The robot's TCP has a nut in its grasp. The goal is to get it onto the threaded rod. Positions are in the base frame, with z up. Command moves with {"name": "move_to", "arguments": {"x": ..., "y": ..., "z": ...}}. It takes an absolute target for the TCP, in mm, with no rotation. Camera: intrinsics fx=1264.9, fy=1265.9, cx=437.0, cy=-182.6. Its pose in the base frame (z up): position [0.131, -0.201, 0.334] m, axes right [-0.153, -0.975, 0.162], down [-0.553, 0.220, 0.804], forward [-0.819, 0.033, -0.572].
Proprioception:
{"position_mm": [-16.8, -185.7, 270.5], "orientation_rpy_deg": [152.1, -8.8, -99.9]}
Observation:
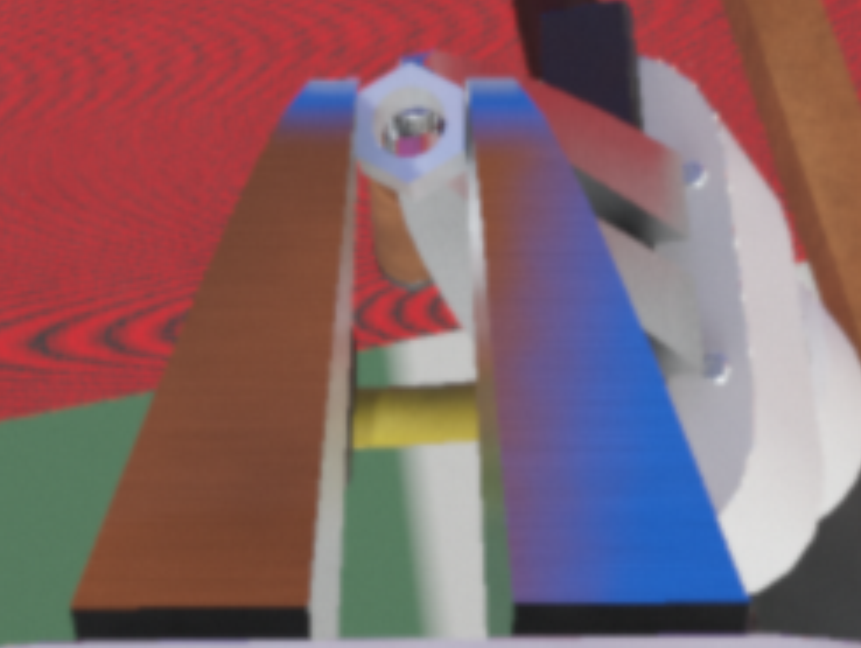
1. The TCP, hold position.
{"name": "move_to", "arguments": {"x": -16.8, "y": -185.7, "z": 270.5}}
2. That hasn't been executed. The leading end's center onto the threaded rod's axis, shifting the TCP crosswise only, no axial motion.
{"name": "move_to", "arguments": {"x": -16.8, "y": -186.9, "z": 260.2}}
